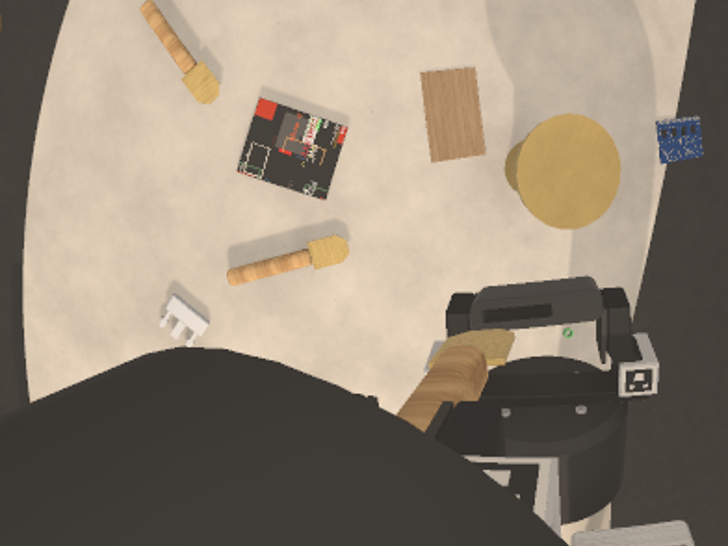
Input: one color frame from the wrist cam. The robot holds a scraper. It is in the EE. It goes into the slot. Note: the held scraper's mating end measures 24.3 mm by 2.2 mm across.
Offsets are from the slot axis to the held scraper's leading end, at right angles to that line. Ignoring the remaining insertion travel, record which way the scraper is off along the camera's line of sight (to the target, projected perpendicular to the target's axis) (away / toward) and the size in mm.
Away, 7.2 mm
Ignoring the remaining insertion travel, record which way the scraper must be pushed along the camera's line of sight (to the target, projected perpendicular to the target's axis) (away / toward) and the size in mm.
Toward, 7.2 mm
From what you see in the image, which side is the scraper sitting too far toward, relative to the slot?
The left
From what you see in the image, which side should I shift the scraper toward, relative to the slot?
The right
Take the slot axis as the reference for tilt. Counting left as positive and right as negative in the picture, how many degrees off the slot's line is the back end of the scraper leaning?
3°
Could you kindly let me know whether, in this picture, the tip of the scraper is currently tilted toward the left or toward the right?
The tip is tilted toward the right.
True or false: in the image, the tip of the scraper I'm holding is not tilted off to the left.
True
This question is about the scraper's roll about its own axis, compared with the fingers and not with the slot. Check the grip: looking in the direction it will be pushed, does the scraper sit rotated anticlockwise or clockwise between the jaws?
It sits rotated anticlockwise between the jaws.
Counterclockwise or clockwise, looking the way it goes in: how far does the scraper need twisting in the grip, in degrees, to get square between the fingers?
clockwise, 6 degrees
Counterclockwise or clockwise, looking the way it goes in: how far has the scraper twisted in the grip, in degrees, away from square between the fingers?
counterclockwise, 6 degrees
